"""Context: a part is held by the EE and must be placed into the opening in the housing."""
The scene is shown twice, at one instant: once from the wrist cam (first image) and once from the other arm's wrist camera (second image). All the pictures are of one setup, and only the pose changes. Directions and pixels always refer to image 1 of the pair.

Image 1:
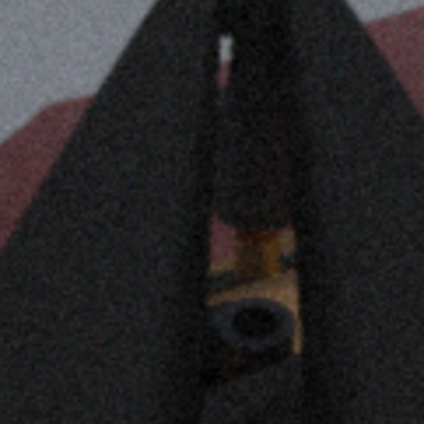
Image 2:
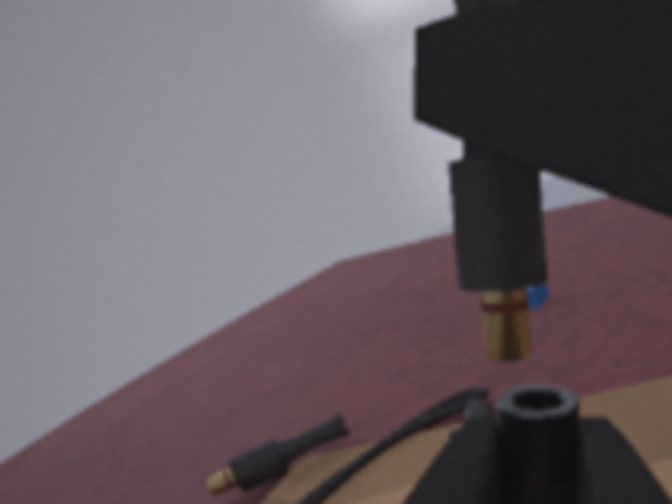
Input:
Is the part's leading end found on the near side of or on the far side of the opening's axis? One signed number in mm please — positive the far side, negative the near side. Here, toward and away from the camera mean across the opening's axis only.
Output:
8

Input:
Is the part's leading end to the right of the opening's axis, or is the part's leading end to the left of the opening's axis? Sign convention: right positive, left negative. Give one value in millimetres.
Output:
0

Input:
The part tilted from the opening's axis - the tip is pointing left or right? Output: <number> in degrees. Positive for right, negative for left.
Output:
0

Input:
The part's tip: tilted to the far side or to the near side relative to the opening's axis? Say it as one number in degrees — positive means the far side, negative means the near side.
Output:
-6
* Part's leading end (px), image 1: x=257, y=270
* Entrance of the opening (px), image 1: x=255, y=320

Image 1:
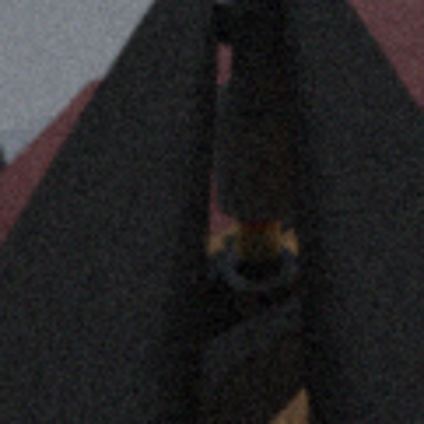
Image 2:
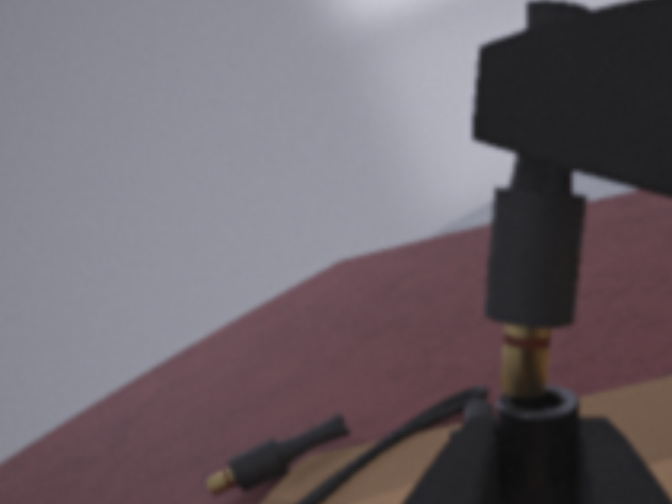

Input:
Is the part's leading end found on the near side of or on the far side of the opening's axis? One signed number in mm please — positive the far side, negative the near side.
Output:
4

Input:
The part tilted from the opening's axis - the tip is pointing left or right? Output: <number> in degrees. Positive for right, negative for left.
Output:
-7

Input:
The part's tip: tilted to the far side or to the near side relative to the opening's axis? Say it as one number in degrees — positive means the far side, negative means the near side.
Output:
1
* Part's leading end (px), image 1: x=258, y=250
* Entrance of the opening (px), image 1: x=259, y=264

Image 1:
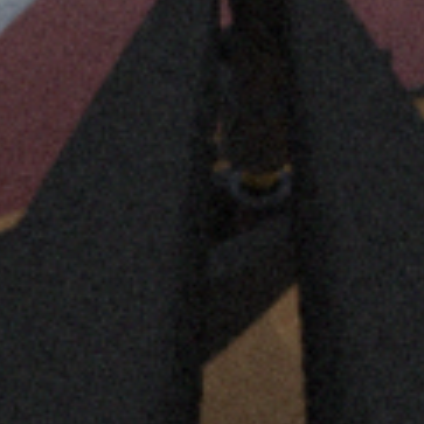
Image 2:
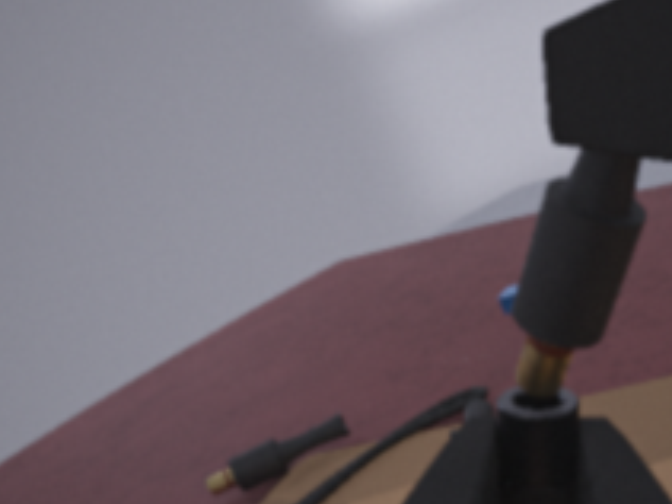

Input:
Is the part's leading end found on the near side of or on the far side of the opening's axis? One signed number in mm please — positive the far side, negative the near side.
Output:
0

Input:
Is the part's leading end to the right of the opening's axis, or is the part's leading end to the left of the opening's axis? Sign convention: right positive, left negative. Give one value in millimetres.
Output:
0

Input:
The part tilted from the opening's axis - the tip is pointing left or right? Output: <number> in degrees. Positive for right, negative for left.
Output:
1

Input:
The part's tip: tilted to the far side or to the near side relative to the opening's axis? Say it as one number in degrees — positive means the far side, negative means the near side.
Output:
21
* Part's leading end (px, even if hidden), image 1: x=259, y=171
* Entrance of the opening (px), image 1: x=259, y=181

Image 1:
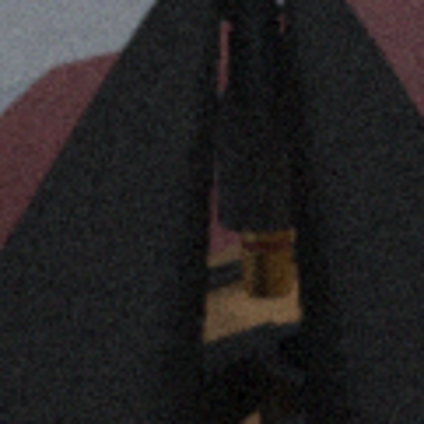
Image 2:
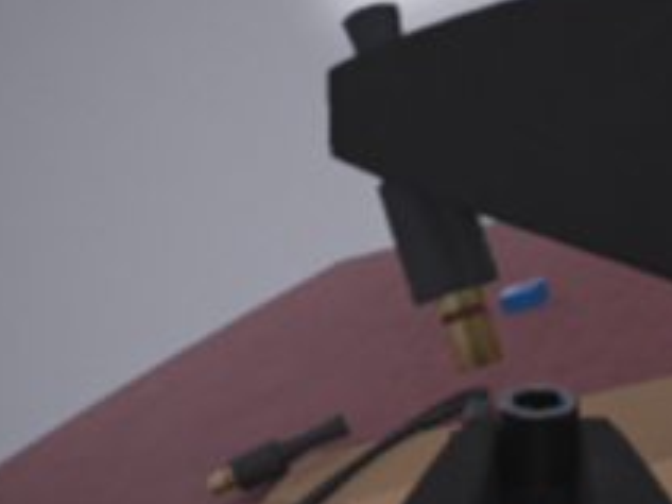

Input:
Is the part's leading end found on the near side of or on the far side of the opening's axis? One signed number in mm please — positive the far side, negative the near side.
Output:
9

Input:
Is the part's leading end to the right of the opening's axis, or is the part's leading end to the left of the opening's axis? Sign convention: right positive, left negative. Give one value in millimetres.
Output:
-6

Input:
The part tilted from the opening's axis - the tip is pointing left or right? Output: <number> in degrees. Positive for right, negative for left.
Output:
4

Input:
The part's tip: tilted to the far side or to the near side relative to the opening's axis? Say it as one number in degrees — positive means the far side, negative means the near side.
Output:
-22
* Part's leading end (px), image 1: x=268, y=291
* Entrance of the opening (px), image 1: x=302, y=348
